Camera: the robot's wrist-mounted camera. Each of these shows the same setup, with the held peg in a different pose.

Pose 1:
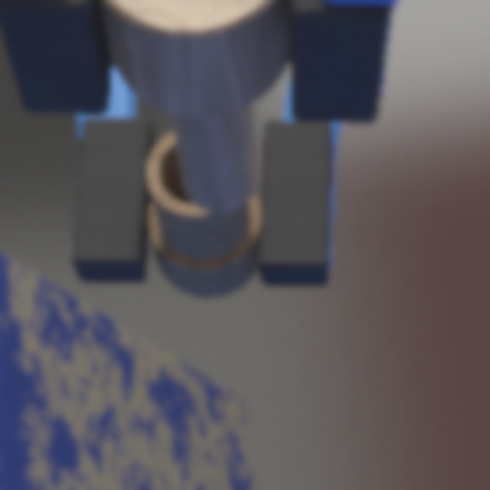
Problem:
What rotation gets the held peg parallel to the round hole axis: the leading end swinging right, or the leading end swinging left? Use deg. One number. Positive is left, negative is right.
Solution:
-1
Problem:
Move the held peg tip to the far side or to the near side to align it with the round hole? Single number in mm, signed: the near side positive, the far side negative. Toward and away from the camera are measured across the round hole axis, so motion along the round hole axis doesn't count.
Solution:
-7.5

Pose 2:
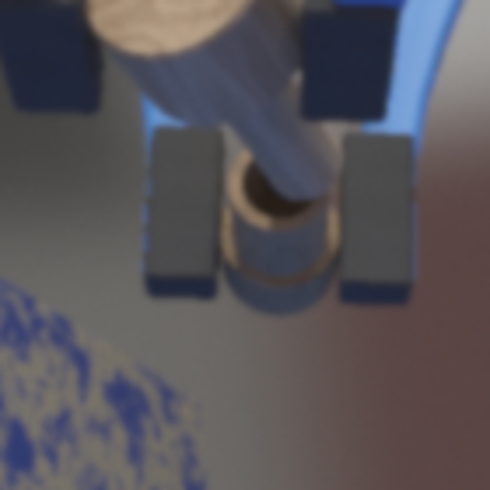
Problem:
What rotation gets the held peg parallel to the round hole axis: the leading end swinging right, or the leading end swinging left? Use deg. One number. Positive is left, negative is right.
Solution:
19
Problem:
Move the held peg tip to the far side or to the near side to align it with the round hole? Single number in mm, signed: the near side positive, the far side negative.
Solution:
0.7

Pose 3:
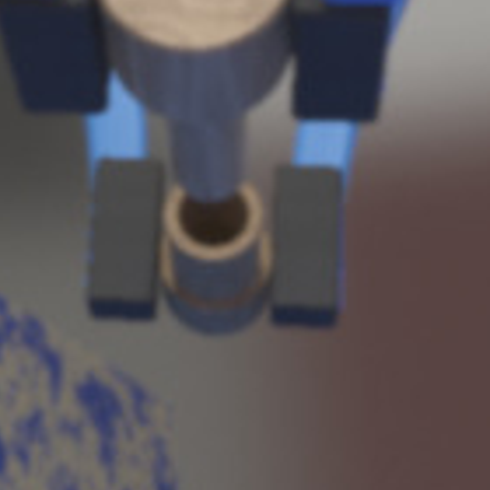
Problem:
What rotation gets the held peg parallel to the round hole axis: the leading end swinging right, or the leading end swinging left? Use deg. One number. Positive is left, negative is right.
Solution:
1
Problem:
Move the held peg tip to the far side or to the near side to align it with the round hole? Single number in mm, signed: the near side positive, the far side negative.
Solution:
-1.4

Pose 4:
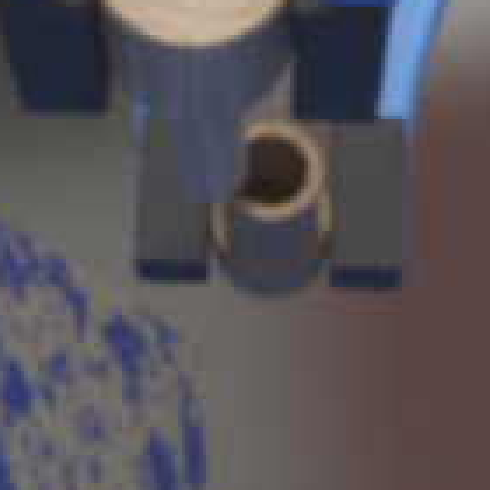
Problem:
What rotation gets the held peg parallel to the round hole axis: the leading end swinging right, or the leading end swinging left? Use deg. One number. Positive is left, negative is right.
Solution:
0
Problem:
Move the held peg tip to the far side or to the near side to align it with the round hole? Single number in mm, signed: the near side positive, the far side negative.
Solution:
-0.3

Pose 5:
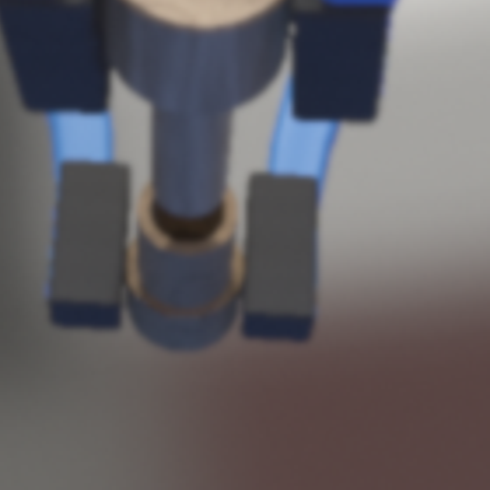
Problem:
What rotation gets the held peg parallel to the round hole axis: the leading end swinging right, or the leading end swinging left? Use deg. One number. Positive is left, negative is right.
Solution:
0
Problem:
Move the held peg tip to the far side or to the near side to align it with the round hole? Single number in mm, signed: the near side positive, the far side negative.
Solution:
0.0

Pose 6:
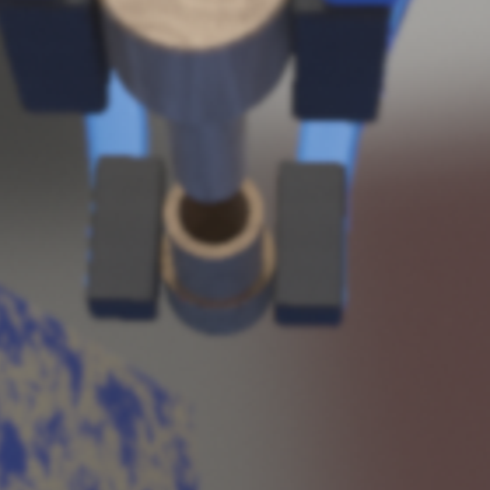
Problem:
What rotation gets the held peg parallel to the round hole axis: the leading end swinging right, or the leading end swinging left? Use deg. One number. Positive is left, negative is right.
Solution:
0
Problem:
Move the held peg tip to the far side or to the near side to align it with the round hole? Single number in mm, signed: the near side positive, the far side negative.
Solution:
0.0

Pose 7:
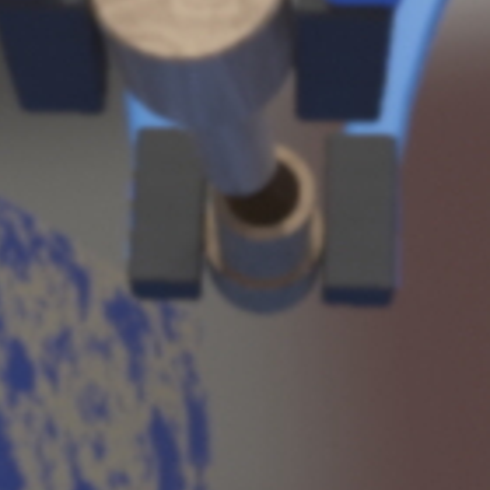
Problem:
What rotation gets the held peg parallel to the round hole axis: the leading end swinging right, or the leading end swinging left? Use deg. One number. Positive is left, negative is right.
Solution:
5
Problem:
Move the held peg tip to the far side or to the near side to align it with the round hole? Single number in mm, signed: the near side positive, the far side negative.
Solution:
2.6

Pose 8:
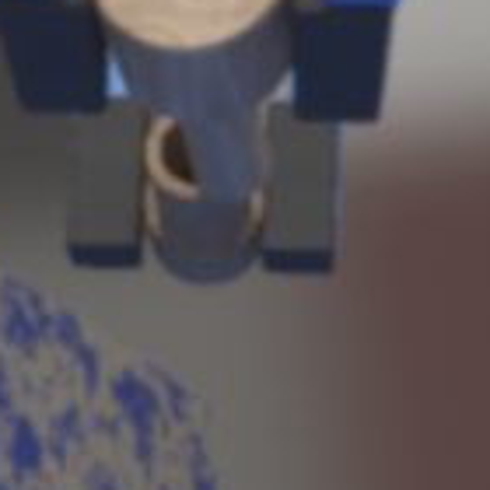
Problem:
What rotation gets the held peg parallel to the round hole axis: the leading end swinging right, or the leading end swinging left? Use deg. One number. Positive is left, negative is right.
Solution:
3
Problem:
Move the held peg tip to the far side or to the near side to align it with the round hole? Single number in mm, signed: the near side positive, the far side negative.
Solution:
-3.4
